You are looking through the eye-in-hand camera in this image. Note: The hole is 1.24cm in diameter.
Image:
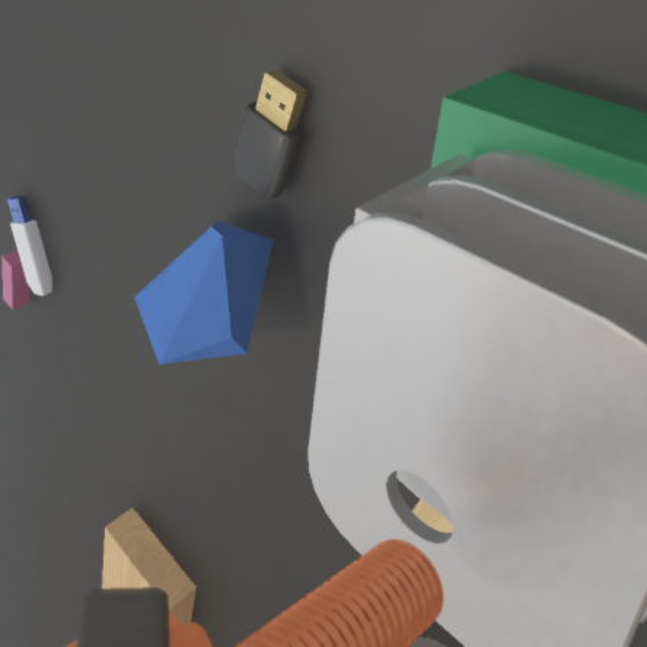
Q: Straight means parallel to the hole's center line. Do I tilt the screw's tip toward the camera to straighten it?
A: Yes.
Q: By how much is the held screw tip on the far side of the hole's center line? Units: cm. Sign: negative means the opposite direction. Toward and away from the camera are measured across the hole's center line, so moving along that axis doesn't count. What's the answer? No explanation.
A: -0.23
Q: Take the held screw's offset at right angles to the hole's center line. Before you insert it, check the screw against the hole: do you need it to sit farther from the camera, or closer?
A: Farther
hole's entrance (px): (418, 506)
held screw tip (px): (406, 580)
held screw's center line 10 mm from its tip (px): (372, 608)
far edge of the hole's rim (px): (403, 522)
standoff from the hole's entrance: 1.24 cm
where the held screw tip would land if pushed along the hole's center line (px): (452, 531)
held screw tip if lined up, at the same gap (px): (372, 552)
